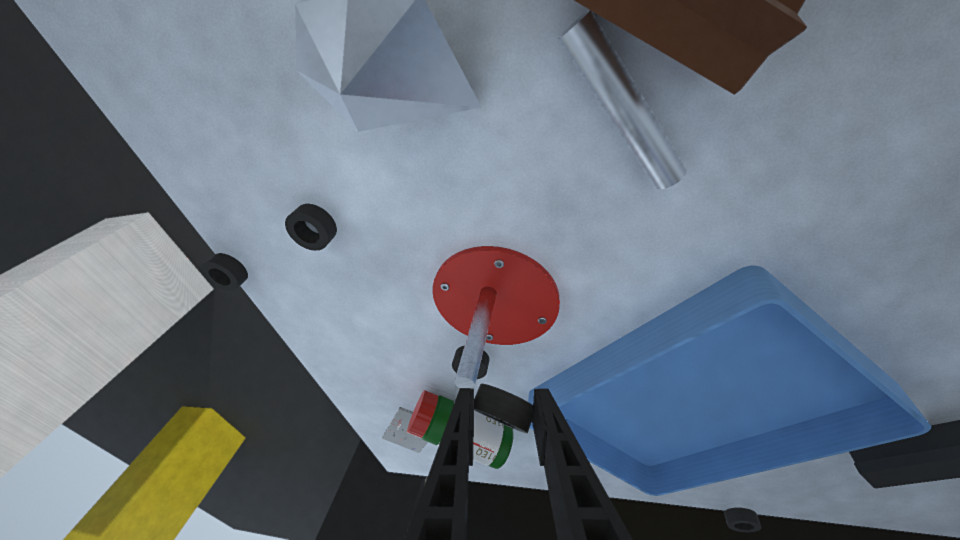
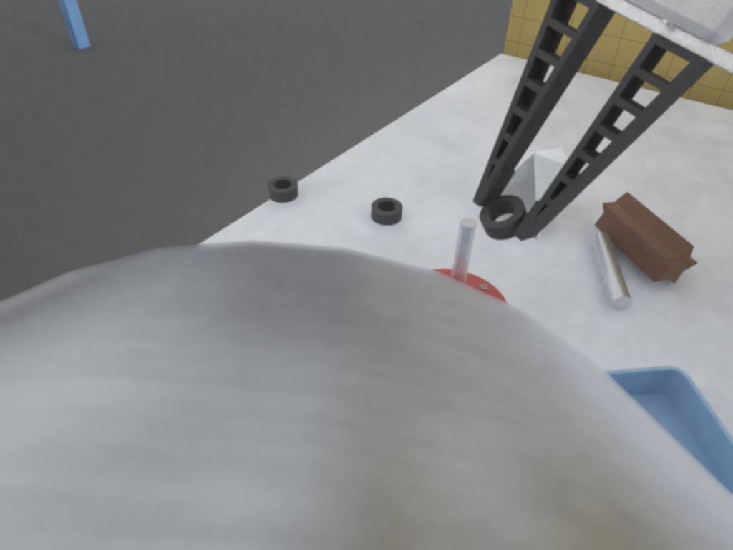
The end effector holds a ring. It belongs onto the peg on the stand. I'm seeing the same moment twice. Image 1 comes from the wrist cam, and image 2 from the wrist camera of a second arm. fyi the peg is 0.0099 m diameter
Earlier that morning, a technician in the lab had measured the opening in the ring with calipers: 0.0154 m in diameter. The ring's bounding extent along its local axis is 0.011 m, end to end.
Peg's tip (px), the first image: [464, 383]
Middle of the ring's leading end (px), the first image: [507, 396]
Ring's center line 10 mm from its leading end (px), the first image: [499, 419]
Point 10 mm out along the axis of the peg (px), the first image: [459, 402]
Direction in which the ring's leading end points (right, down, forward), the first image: [0.39, -0.84, 0.38]
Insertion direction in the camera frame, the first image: [0.19, -0.62, 0.76]
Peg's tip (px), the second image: [468, 222]
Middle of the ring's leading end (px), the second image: [506, 223]
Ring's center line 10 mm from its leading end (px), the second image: [501, 211]
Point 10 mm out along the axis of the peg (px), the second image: [470, 208]
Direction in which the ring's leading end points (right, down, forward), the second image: [0.44, 0.61, 0.66]
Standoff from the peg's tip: 7 mm
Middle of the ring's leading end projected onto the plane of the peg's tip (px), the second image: [504, 233]
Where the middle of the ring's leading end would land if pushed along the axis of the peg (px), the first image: [510, 381]
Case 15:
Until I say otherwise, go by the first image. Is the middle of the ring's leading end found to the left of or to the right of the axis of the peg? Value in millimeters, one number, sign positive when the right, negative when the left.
20
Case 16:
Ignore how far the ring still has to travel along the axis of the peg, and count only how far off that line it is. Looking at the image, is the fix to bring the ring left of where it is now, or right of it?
The fix is to bring it left.
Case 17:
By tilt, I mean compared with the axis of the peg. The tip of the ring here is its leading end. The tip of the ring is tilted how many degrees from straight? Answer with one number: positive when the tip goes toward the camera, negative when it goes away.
+26°
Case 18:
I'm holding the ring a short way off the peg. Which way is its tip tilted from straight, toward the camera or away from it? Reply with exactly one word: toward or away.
toward
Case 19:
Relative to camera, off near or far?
Near
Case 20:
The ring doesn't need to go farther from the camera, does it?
Yes, it does.
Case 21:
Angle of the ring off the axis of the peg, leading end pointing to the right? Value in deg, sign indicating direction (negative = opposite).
10
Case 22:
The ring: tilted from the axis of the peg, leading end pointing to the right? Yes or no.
Yes
